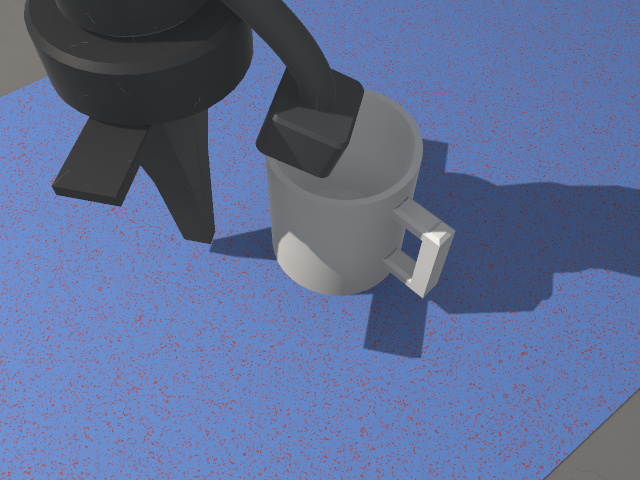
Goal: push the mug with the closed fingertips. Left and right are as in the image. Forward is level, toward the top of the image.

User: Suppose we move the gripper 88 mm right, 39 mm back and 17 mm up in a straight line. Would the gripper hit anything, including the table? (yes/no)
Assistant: yes
